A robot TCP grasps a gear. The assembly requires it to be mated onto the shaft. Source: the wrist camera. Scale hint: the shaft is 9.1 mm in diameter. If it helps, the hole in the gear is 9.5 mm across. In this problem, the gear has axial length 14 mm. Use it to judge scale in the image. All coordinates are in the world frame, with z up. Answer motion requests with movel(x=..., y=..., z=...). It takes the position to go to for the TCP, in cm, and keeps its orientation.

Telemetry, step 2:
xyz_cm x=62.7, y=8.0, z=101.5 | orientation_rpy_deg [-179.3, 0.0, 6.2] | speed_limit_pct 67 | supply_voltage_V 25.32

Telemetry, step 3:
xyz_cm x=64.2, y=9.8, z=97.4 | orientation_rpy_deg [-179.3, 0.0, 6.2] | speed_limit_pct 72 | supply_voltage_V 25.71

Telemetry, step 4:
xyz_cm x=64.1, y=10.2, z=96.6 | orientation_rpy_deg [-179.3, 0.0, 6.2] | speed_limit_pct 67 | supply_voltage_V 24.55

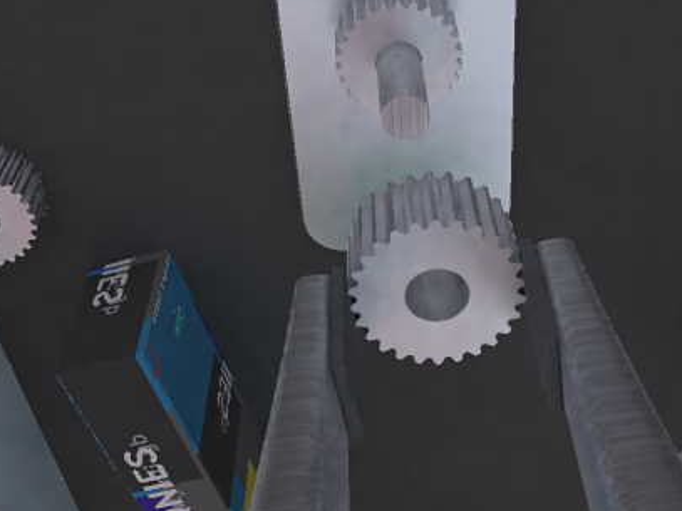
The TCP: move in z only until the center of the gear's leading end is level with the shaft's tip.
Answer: movel(x=64.1, y=10.2, z=93.1)
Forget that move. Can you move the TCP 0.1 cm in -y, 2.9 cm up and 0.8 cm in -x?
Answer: movel(x=63.3, y=10.1, z=99.5)
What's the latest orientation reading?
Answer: [-179.3, 0.0, 6.2]
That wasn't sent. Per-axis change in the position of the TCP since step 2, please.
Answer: x=1.4, y=2.2, z=-4.9
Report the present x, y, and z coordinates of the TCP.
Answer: x=64.1, y=10.2, z=96.6
